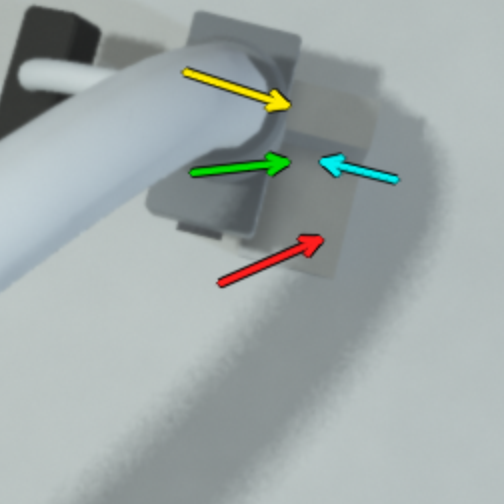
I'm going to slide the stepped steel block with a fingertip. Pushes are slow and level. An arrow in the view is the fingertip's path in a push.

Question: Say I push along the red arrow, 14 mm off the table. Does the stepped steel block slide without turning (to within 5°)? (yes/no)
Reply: no
